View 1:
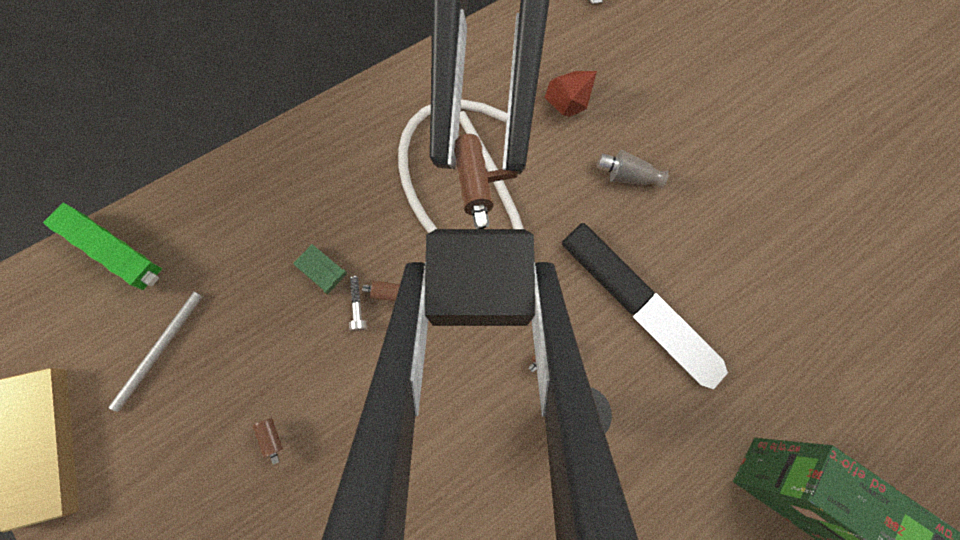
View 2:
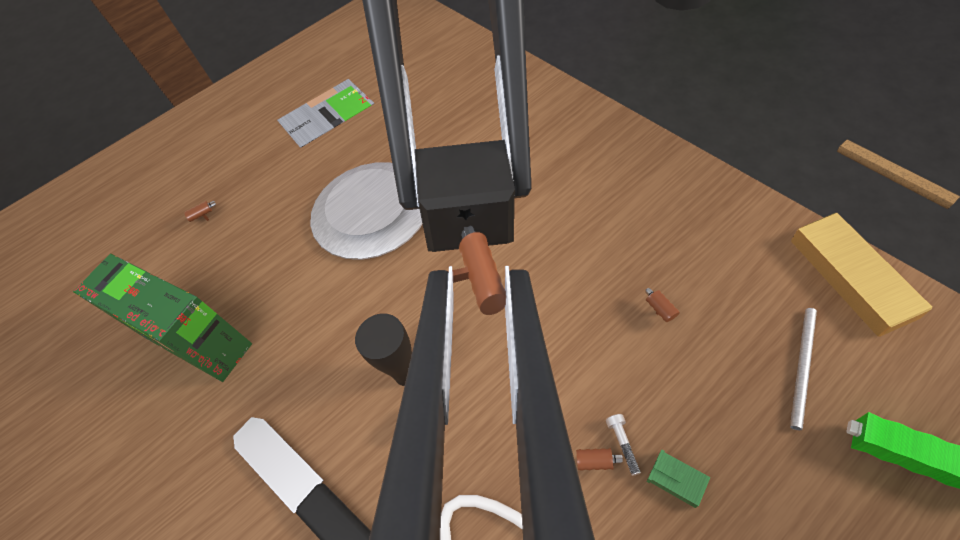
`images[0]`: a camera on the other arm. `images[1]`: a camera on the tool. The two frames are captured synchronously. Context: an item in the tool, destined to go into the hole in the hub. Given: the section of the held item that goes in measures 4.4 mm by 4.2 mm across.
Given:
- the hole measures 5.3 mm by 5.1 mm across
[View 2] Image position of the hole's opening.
[465, 214]
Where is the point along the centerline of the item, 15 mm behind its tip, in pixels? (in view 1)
[473, 178]
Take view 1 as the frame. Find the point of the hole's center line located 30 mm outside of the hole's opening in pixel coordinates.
[482, 131]
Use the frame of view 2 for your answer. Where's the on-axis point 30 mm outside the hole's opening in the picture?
[476, 301]
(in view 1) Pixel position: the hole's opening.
[483, 232]
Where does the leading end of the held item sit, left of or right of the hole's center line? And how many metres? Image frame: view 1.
0.000 m
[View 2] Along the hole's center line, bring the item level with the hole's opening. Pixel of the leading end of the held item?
[466, 222]
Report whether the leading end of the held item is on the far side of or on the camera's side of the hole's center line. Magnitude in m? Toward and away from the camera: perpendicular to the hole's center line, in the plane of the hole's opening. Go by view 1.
far side, 0.004 m
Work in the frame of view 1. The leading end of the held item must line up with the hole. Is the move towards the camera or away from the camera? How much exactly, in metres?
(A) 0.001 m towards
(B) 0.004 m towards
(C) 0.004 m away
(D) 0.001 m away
B
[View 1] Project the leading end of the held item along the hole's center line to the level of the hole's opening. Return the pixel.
[482, 236]
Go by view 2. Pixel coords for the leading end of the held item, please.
[467, 229]
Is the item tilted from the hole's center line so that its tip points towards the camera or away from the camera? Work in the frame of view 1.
towards
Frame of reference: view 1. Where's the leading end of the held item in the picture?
[482, 227]
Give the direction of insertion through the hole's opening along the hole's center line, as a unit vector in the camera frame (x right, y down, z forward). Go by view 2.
[-0.11, -0.82, 0.57]
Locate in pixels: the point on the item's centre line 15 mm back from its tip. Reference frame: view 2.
[481, 270]
